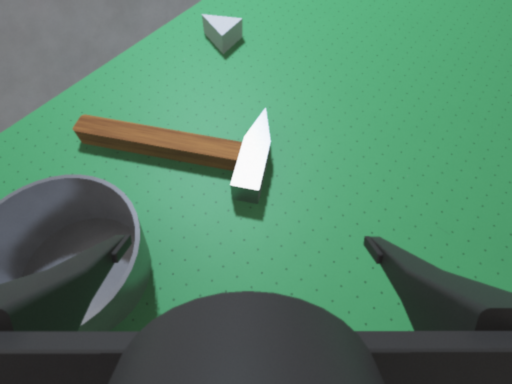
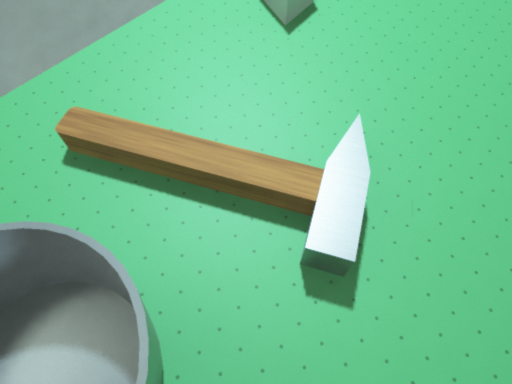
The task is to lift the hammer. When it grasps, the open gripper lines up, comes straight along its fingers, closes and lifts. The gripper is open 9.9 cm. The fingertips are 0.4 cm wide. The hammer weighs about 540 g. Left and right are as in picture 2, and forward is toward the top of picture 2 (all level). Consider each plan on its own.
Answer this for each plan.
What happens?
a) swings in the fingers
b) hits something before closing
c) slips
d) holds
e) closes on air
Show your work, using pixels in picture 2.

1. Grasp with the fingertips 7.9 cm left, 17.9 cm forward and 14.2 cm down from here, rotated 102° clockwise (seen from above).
Open fingertips: (159, 221) and (216, 106)
Their height above the table: 1.3 cm
Way in: clear.
The fingers overlap it by 1.4 cm from their tips.
Width at the pads: 2.4 cm
Once gripped, the pads press on it head-on.
Weight: about 540 g
Center of mass: (322, 196)
That's more twist than the pads can resist.
Answer: a

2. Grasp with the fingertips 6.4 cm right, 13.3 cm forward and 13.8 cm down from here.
Open fingertips: (336, 210) and (502, 224)
Their height above the table: 1.8 cm
Way in: a finger hits the hammer at (337, 224).
Answer: b
